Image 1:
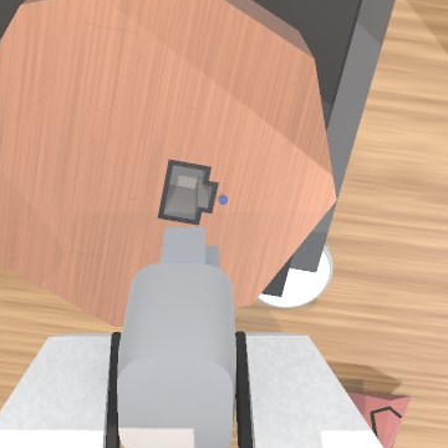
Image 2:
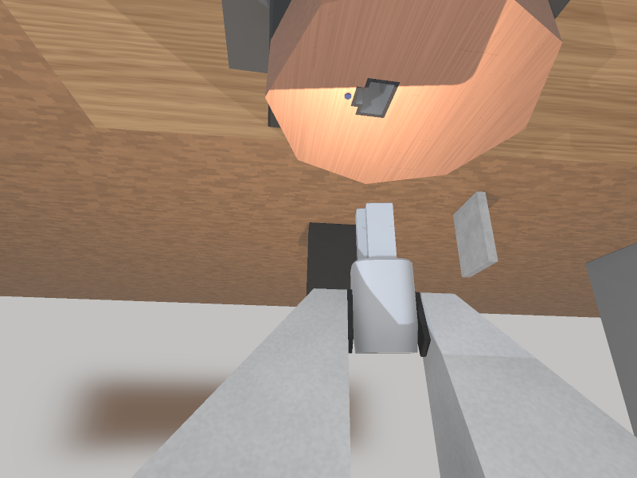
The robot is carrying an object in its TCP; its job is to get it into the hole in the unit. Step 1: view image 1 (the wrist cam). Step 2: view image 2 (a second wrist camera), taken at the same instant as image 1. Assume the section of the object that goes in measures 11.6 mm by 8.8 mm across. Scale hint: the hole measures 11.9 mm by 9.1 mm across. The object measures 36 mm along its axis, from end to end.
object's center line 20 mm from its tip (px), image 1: x=180, y=330
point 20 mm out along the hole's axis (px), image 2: x=379, y=156
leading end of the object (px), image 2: x=376, y=211
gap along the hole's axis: 33.9 mm
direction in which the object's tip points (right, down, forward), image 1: [0.04, -0.30, 0.95]
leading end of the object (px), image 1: x=185, y=258
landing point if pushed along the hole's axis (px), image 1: x=188, y=171
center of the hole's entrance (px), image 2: x=376, y=99
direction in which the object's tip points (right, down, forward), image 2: [0.00, -0.94, 0.33]
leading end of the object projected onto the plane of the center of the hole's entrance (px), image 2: x=371, y=111
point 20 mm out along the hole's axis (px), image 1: x=182, y=241
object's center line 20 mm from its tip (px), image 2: x=380, y=285
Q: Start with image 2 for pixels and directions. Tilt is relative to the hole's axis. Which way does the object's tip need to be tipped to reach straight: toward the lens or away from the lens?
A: Away from the lens, by 3°.
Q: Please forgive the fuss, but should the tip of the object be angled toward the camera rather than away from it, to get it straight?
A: No
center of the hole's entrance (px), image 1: x=184, y=192
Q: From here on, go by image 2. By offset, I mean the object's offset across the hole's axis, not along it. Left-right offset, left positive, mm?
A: 1.6 mm
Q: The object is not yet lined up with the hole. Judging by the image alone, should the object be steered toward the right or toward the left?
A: Toward the right
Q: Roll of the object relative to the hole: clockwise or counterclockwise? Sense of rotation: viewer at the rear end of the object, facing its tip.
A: counterclockwise
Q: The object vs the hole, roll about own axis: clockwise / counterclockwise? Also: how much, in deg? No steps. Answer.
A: 10° counterclockwise
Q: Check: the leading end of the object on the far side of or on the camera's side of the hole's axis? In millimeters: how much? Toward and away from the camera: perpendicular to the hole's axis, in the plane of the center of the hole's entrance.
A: 4.9 mm to the far side
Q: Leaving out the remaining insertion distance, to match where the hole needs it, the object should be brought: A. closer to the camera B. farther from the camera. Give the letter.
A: A
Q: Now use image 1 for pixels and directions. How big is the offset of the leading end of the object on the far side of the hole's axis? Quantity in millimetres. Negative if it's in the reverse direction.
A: -5.1
